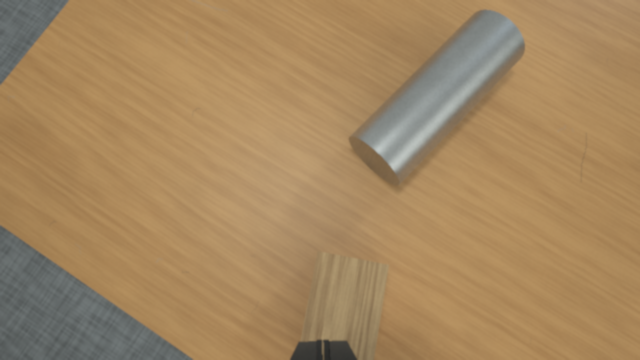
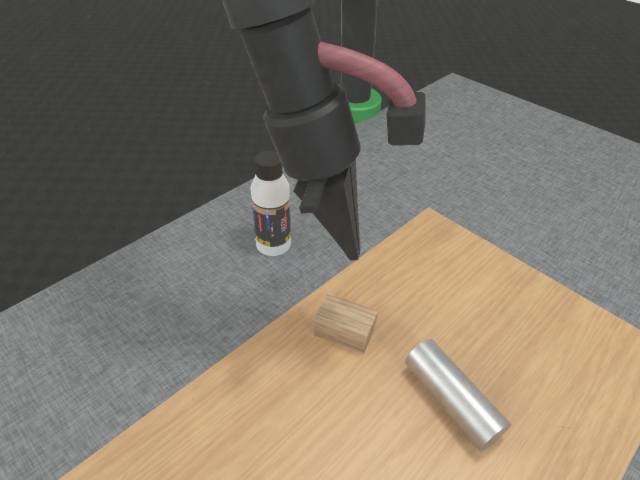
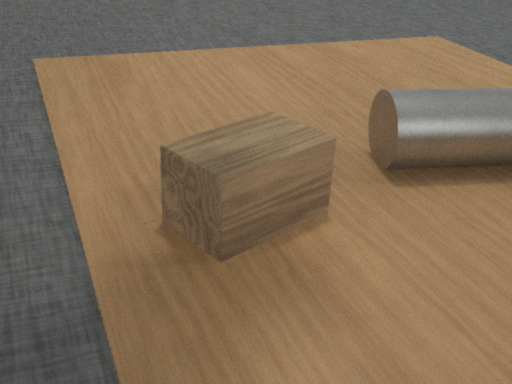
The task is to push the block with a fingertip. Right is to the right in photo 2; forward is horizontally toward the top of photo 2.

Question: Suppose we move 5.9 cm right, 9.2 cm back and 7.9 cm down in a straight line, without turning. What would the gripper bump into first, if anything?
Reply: Nothing
